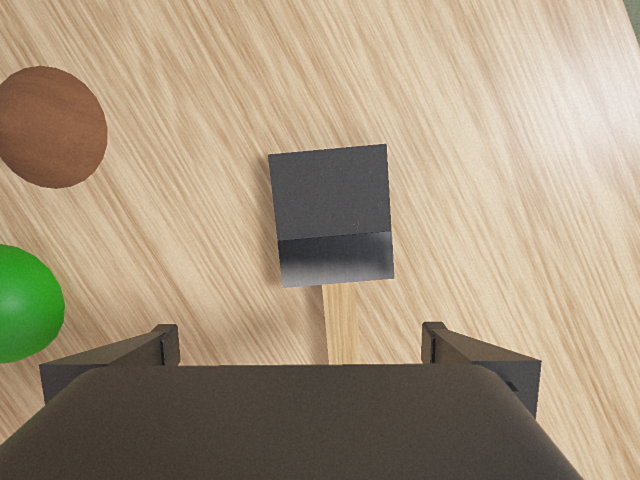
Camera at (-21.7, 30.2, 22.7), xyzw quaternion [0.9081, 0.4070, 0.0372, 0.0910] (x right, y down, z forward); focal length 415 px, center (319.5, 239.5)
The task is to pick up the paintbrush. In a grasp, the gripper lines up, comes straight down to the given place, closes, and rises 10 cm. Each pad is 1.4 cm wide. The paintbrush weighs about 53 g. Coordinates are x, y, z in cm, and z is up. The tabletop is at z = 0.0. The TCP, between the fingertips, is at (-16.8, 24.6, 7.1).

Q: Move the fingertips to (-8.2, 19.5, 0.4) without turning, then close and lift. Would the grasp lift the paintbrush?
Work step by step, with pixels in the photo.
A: Open fingertips: (259, 445) and (419, 444)
Their height above the table: 0.4 cm
Way in: clear.
The fingers overlap it by 0.8 cm from their tips.
Width at the pads: 1.7 cm
Once gripped, the pads press on it head-on.
Weight: about 53 g
Center of mass: (337, 275), 10.8 cm horizontally from the middle of where it's gripped
The pads can hold that.
Answer: Yes
